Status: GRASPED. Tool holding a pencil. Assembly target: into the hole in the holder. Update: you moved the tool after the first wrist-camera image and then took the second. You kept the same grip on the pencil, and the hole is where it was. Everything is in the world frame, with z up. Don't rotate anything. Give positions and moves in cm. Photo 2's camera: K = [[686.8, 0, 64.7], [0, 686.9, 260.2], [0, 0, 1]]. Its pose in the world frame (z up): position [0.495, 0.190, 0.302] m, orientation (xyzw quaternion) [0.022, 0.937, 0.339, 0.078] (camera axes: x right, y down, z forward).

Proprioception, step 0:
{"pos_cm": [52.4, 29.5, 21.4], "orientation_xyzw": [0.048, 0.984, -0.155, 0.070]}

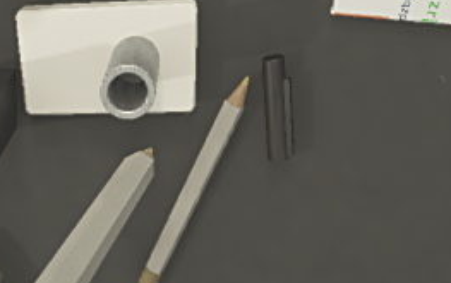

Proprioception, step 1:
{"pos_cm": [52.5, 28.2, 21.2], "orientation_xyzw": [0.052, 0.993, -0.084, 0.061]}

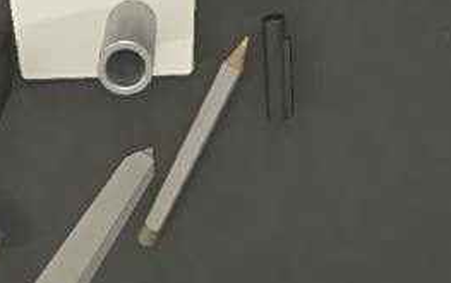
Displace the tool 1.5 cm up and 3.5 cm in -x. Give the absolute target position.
[49.0, 28.2, 22.7]
